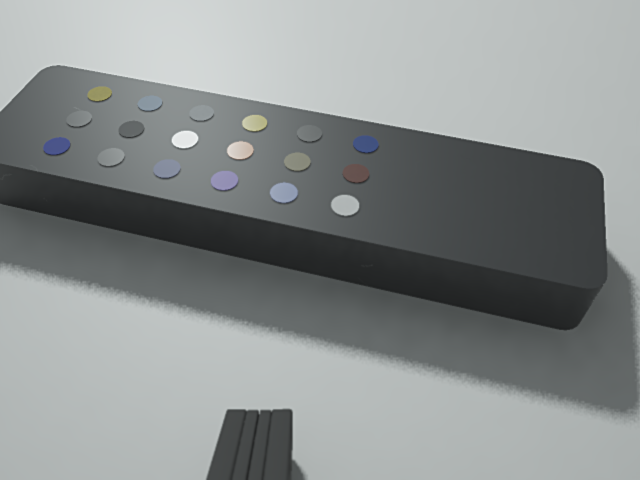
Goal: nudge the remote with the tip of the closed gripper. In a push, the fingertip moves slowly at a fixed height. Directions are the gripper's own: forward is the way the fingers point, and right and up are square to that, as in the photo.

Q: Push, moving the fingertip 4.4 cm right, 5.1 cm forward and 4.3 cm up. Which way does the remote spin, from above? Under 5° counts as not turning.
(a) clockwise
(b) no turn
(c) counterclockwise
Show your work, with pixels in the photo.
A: The push goes from (259, 430) to (429, 202).
In the photo, it goes mostly up.
The center of mass is at (283, 183). Projected to the push's height, it's at (284, 193).
The push's line passes right of the center of mass.
Pushing up, right of the center of mass, turns it counterclockwise.
Answer: c

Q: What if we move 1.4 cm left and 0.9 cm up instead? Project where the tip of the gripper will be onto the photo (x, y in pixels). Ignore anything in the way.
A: (190, 388)
